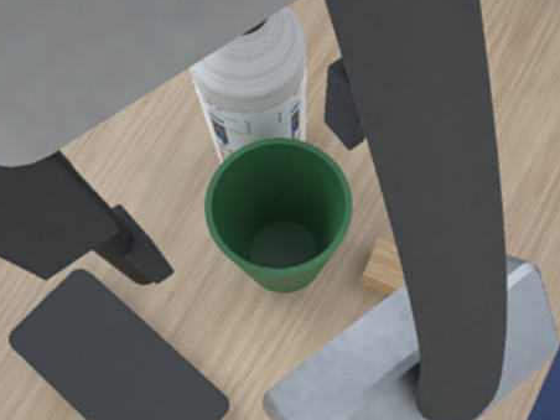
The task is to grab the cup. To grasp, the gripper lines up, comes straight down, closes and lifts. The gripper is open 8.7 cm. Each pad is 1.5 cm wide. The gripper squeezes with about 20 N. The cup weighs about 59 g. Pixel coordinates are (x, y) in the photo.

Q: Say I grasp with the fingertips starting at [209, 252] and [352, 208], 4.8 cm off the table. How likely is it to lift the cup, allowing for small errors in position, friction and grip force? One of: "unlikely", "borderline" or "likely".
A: likely
